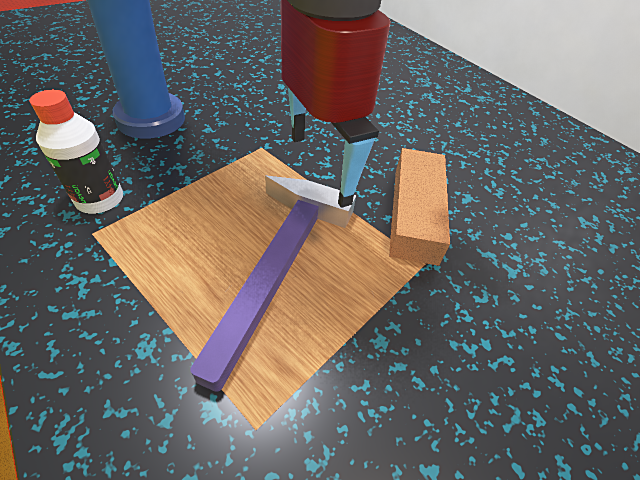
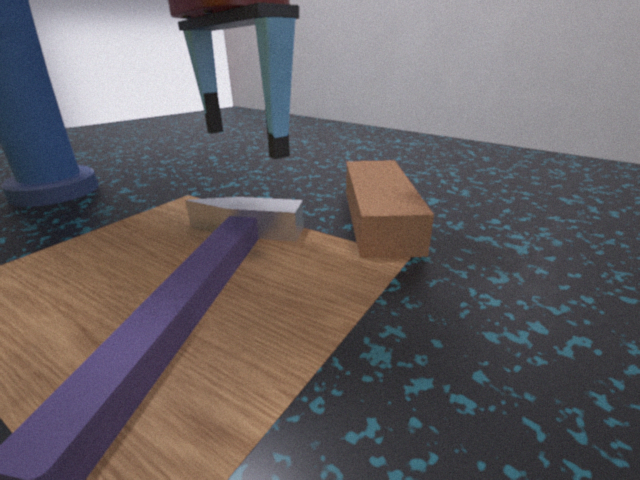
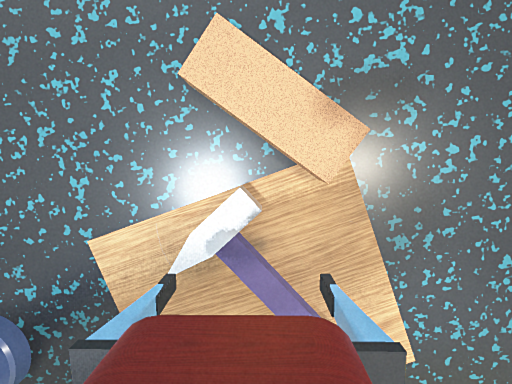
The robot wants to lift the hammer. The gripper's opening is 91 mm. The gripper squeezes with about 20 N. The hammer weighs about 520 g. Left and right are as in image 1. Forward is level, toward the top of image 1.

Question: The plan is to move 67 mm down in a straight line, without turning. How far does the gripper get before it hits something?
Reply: About 60 mm
